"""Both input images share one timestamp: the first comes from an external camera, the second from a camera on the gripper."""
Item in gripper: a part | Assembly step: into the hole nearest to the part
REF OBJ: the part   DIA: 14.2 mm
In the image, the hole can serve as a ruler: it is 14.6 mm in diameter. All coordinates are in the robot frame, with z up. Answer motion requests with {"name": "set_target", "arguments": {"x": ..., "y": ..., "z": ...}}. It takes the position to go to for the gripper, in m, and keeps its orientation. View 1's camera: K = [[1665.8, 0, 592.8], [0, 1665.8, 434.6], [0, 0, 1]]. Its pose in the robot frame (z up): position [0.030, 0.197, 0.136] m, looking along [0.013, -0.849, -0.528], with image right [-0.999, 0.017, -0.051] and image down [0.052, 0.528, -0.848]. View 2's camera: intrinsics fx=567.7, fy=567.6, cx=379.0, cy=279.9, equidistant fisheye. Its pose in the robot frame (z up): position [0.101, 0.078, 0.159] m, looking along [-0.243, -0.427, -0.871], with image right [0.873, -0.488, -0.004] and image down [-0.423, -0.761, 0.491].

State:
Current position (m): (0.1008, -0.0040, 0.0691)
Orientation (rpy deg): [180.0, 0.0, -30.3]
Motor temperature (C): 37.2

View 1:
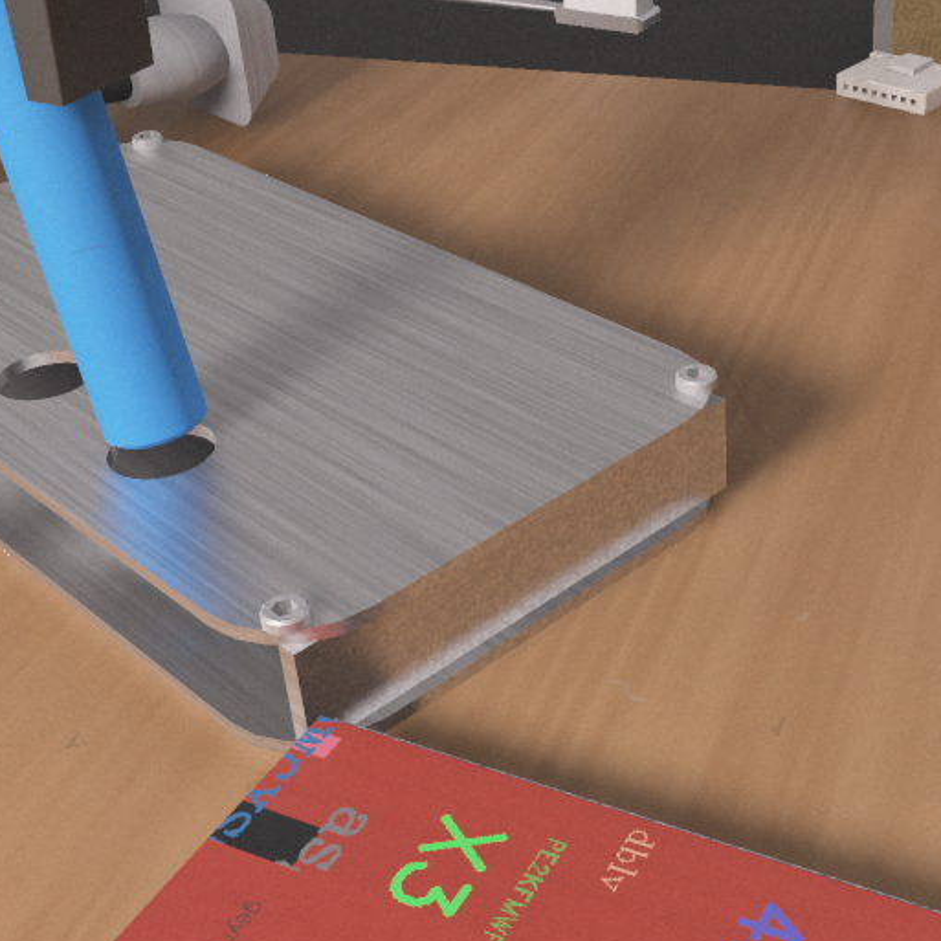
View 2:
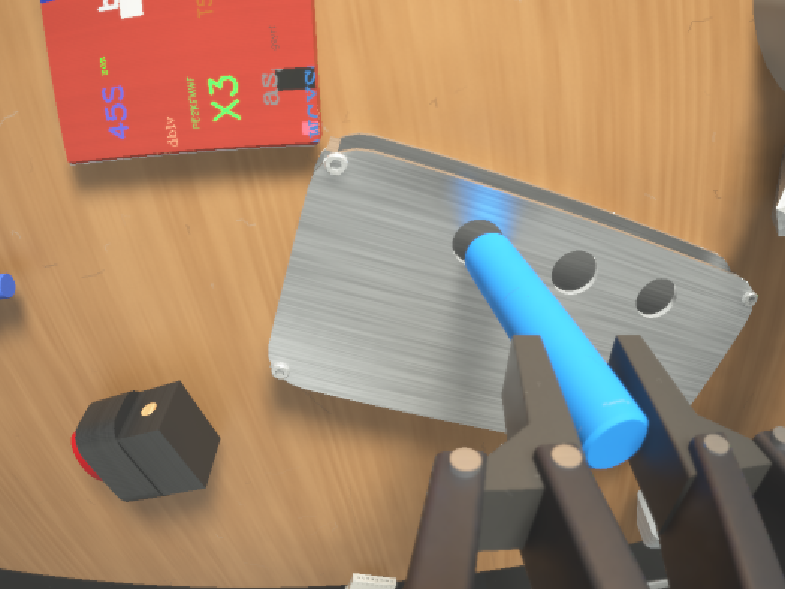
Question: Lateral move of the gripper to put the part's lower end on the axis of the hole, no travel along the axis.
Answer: {"name": "set_target", "arguments": {"x": 0.0998, "y": -0.0002, "z": 0.0691}}

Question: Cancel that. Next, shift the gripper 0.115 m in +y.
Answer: {"name": "set_target", "arguments": {"x": 0.1008, "y": 0.1110, "z": 0.0691}}

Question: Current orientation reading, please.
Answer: [180.0, 0.0, -30.3]
